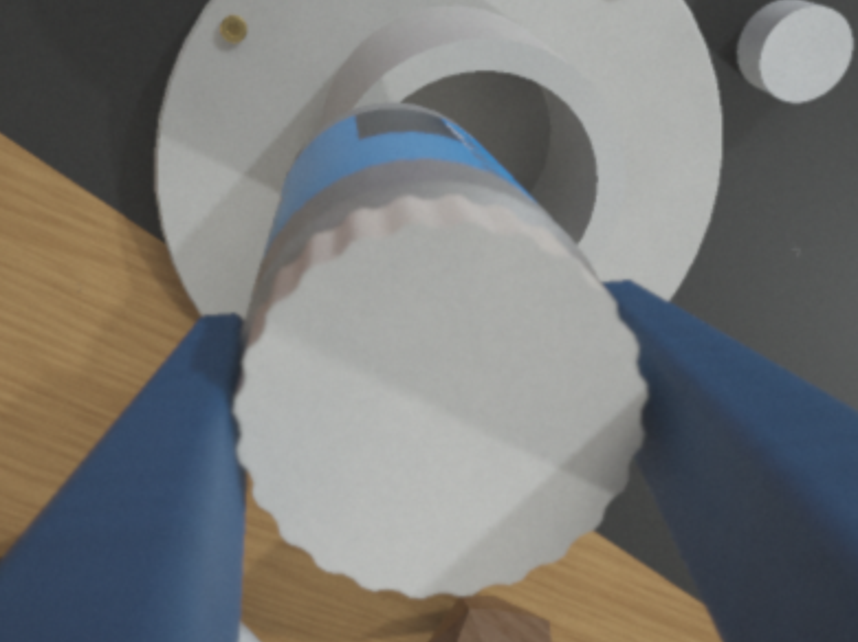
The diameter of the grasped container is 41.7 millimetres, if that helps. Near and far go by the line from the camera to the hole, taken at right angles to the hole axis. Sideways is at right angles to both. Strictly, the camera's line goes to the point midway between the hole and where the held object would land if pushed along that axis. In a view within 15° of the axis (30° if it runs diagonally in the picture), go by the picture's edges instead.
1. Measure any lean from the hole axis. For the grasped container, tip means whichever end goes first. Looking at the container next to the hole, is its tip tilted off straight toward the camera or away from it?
Its tip is tilted off away from the camera.
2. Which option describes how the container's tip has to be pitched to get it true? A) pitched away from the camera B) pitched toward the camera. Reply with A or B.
B
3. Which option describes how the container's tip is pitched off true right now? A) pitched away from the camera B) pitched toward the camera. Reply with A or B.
A
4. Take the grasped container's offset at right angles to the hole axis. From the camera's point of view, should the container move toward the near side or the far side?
Toward the far side.
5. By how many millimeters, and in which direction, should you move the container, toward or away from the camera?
9 mm away from the camera
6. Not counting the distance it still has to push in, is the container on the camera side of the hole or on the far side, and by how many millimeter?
On the camera side, 9 mm.
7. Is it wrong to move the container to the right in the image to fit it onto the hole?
No
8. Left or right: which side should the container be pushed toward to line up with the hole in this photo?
right
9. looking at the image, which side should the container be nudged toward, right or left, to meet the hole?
right
